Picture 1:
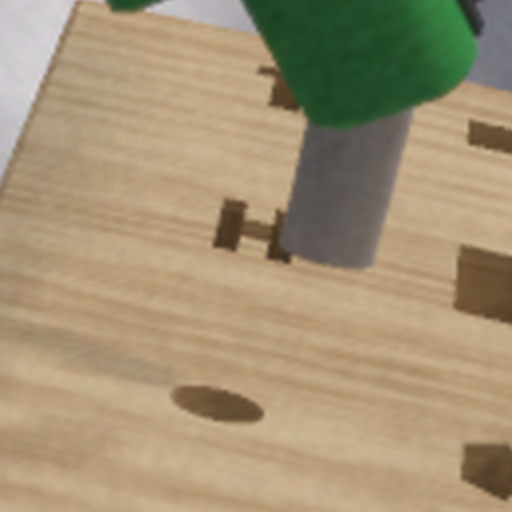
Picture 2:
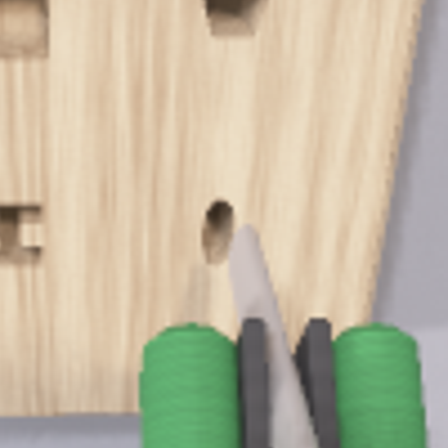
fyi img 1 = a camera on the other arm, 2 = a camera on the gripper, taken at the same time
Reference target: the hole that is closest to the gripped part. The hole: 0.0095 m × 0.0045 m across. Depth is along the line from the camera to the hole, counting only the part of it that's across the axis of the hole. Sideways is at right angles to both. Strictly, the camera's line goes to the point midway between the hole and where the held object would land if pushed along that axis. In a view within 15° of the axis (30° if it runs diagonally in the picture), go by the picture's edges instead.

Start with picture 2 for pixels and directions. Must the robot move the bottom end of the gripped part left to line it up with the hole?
yes
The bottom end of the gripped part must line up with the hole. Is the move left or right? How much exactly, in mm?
left, 1.9 mm
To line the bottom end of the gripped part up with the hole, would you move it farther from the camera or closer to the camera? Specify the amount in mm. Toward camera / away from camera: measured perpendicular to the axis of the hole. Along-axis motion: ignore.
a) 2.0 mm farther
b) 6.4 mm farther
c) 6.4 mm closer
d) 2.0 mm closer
b
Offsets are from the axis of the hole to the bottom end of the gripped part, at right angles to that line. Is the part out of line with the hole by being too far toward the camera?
Yes
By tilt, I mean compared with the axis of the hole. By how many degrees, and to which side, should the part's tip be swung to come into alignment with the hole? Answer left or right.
2.2 degrees, left
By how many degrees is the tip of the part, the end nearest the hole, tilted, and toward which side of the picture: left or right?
2.2° to the right
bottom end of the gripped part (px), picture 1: (326, 253)
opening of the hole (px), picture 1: (216, 404)
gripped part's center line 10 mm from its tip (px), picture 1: (348, 163)
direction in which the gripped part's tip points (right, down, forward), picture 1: [-0.06, 0.73, 0.69]
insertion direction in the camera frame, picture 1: [-0.05, 0.70, 0.71]
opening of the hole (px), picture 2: (218, 233)
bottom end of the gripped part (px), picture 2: (244, 259)
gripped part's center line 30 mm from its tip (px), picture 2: (281, 409)
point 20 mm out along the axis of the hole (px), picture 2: (241, 306)
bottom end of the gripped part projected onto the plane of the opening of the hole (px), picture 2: (218, 184)
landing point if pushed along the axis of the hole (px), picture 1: (283, 416)
